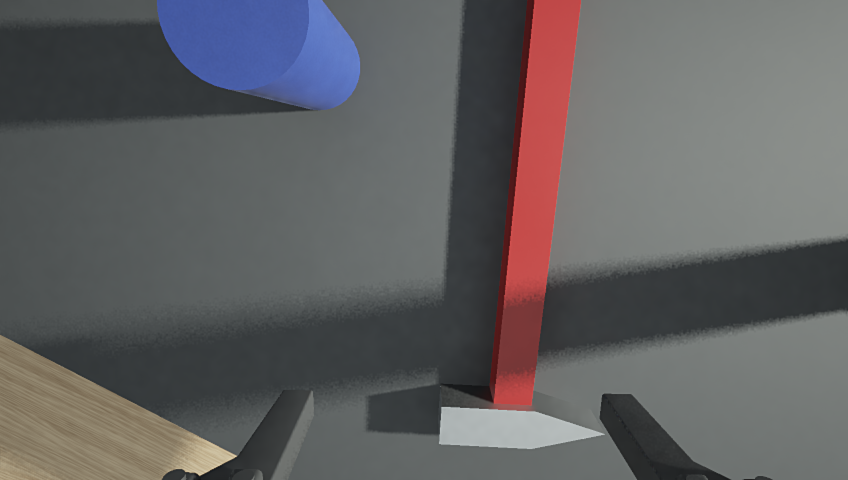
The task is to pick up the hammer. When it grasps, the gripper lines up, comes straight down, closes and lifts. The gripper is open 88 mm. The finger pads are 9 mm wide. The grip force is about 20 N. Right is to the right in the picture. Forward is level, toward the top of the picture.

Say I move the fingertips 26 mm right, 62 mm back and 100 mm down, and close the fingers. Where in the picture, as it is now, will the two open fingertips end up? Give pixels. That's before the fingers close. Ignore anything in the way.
(410, 397) and (568, 399)

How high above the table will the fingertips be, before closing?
19 mm

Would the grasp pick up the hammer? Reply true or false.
false

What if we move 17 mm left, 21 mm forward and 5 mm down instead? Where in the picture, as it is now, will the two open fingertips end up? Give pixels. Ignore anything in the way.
(257, 331) and (544, 334)

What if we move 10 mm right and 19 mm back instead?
(346, 457) and (625, 460)

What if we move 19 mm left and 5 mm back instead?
(252, 417) and (536, 421)

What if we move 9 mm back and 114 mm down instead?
(364, 298) and (521, 300)

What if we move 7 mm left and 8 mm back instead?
(293, 426) and (577, 430)

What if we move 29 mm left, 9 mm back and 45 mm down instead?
(271, 358) and (486, 361)
